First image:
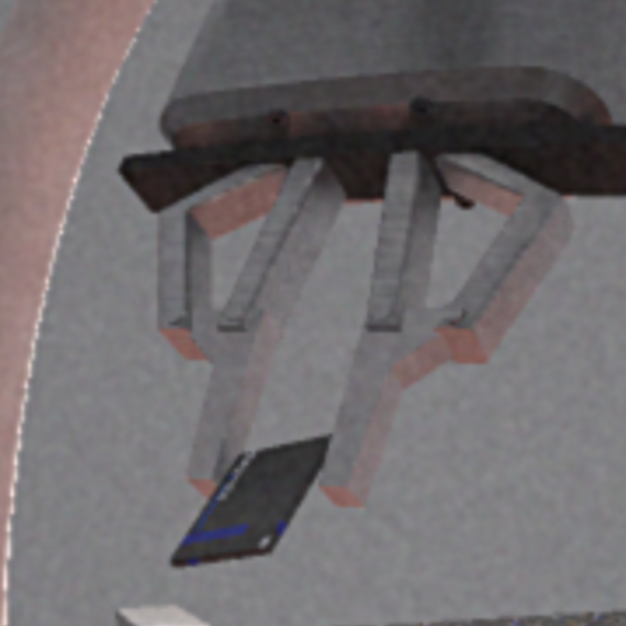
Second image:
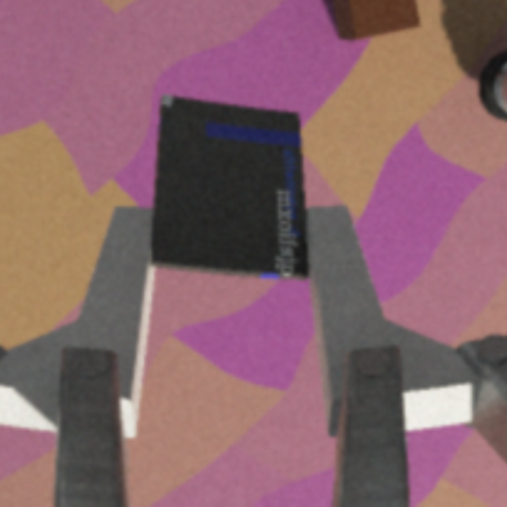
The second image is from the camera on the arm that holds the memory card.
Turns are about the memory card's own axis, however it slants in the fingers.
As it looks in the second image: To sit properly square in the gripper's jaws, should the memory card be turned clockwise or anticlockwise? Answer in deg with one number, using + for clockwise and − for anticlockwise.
-15
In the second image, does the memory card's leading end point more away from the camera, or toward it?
away
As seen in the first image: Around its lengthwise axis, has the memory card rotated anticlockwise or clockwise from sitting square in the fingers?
anticlockwise
